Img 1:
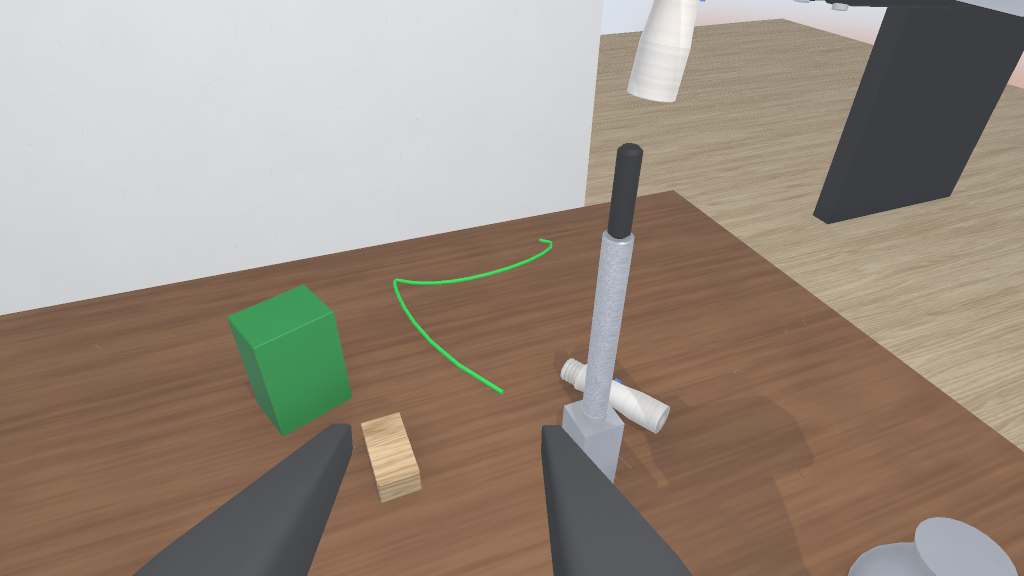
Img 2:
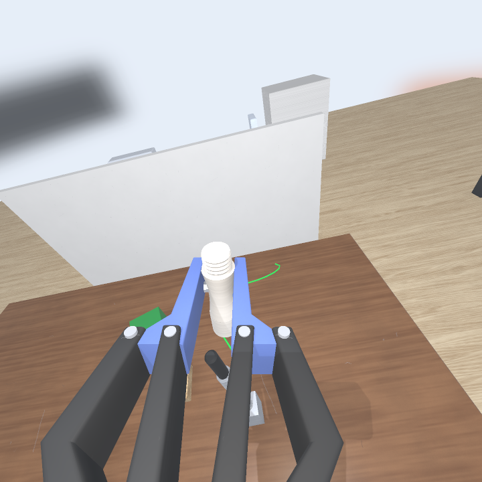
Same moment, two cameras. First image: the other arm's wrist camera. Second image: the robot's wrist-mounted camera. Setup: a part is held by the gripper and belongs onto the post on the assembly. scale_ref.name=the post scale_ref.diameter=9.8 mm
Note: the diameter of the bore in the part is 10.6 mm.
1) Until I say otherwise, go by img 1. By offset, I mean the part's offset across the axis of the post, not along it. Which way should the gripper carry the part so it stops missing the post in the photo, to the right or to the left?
It should carry it to the left.
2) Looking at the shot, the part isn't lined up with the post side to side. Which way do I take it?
Left
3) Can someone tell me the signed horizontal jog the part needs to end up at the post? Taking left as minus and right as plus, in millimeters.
-4.7 mm
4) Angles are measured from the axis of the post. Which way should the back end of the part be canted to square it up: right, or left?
It should be canted left.
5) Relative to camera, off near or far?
Far
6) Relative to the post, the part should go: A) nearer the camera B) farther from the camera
A
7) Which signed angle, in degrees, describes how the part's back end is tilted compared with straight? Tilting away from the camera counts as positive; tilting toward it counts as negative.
+8°
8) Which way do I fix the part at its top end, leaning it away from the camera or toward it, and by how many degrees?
Toward the camera, 8°
